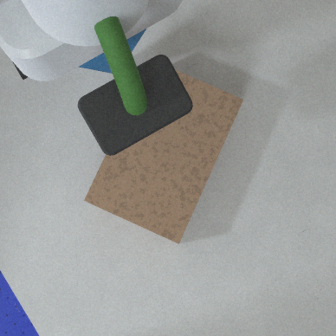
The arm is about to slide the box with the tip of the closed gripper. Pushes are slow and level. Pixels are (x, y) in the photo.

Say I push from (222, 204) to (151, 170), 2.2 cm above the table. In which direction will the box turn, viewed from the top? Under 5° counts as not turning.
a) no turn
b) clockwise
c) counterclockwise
b

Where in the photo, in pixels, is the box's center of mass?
(165, 153)

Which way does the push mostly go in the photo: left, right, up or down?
left
